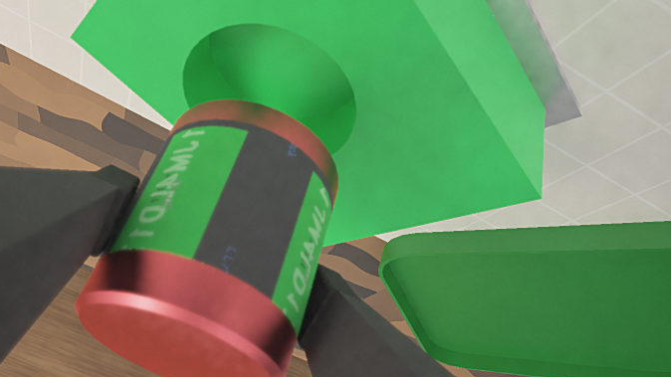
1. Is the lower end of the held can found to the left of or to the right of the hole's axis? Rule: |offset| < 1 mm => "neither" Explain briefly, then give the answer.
Leading end at (252, 168), hole at (265, 106)
Gap along the axis ≈ 27.7 mm
Pushed straight in, it lands at (274, 111)
Its miss has a component of 9.8 px to the right
Scale that way ≈ 2.71 px/mm
Offset = 9.8 / 2.71 = 3.6 mm
=> right

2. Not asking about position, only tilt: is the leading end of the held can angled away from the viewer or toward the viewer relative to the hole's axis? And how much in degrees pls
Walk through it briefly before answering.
If it were straight, the held can would be seen about 53° from end-on
It's seen about 50° from end-on
Its tail end leans 53 - 50 = 3° toward the viewer, so its leading end points away from the viewer
=> 3° away

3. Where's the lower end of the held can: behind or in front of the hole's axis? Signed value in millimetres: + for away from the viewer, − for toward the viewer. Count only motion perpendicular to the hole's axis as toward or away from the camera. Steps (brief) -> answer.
Leading end at (252, 168), hole at (265, 106)
Gap along the axis ≈ 27.7 mm
Pushed straight in, it lands at (274, 111)
Its miss has a component of 1.7 px away from the viewer
Scale that way ≈ 1.99 px/mm
Offset = 1.7 / 1.99 = 0.9 mm
=> 0.9

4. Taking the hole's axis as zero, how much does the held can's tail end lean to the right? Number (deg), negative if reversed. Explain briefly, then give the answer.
Leading end at (252, 168)
50 mm back along its center line: (201, 291)
If it were straight, that would be at (203, 295)
The difference has a component of 2.7 px to the left
At about 3.37 px/mm, that's 2.7 / 3.37 = 0.8 mm
Its tail end leans asin(0.8 / 50) = 1° that way, so its leading end points to the right
=> -1
